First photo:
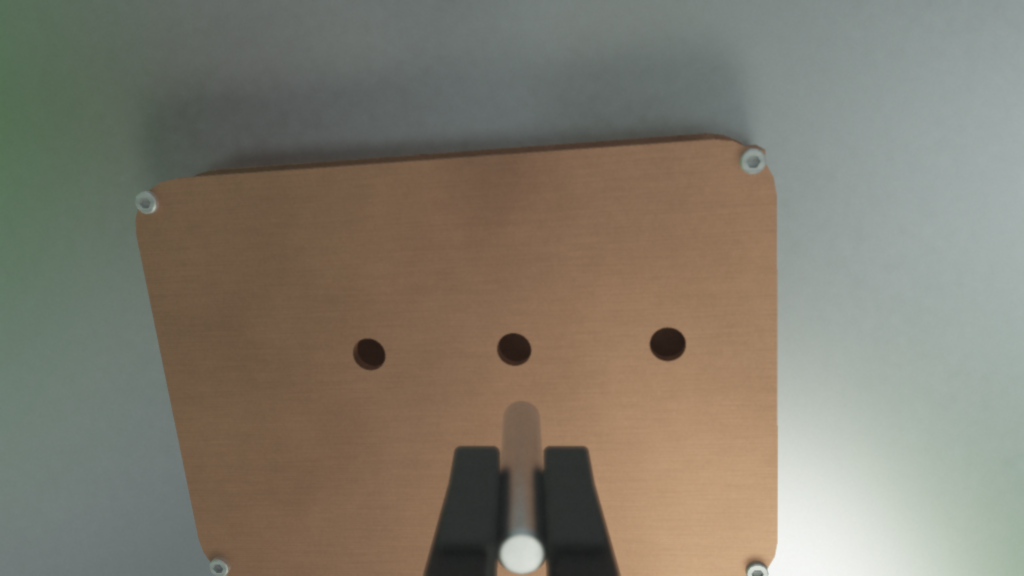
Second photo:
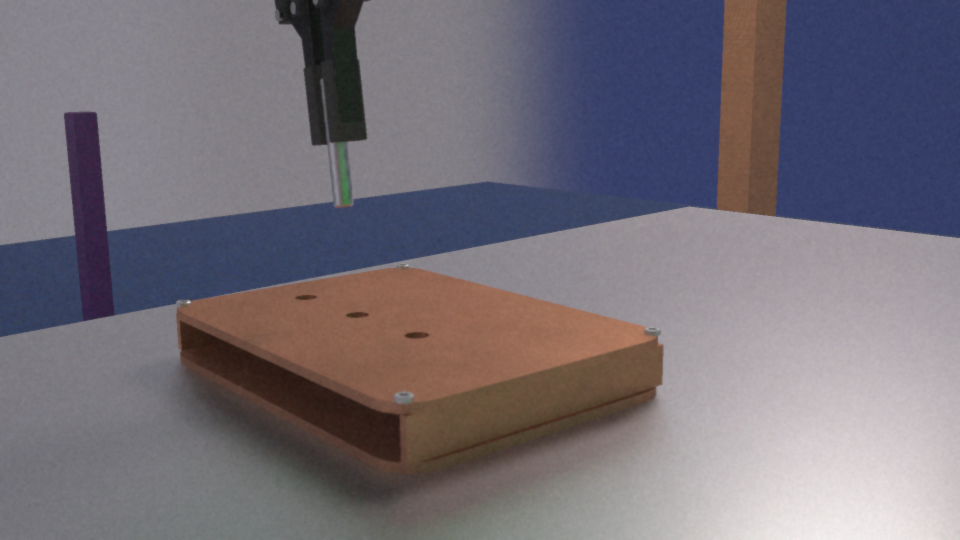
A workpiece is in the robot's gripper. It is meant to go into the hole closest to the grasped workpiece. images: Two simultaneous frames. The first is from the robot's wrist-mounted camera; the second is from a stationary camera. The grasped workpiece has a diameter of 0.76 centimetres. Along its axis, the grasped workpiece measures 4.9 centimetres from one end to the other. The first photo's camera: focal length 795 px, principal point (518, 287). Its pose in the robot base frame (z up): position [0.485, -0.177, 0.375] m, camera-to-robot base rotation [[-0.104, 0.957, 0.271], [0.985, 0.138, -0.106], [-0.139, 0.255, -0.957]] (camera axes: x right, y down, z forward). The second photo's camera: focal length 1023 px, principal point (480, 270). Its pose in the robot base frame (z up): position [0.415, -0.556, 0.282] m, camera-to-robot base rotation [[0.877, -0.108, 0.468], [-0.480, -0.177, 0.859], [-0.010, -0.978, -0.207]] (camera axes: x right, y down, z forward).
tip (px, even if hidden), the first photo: (521, 416)
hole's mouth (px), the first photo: (514, 349)
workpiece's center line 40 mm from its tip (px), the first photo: (521, 520)
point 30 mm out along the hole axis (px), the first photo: (494, 394)
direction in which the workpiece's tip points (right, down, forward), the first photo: [0.00, -0.25, 0.97]
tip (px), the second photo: (343, 206)
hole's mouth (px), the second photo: (357, 314)
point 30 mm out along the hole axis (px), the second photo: (354, 238)
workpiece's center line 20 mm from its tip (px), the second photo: (338, 154)
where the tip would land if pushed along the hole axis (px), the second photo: (347, 311)
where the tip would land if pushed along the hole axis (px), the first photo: (543, 350)
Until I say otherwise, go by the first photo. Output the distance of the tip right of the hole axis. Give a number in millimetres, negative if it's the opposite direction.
7.1
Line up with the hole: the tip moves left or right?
left
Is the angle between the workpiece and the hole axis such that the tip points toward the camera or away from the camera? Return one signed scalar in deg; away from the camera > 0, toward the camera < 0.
3
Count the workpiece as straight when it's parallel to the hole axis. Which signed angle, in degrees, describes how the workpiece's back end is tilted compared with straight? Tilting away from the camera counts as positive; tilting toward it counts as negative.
-3°
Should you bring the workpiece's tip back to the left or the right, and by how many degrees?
The right, 7°
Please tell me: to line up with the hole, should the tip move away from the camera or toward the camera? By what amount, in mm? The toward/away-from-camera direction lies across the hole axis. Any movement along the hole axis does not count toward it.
away, 2.6 mm
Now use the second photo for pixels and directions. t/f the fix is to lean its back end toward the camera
true
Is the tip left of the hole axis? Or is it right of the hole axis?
left
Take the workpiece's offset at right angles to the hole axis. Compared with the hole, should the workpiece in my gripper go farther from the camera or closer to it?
It should go closer to the camera.
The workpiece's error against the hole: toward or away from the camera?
Away
